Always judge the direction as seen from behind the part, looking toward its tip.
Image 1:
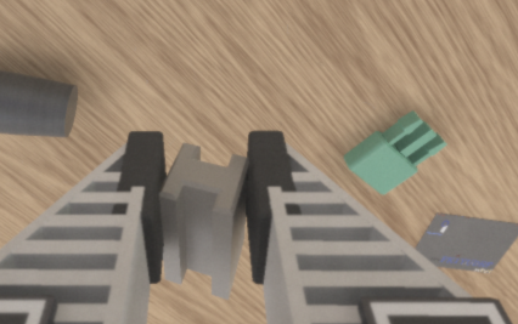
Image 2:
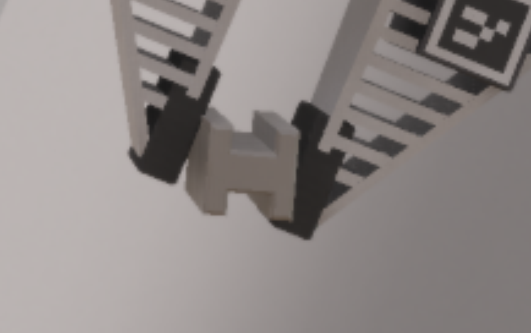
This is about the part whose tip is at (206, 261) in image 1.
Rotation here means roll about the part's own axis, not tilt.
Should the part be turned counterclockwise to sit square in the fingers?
yes
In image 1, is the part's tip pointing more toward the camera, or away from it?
away
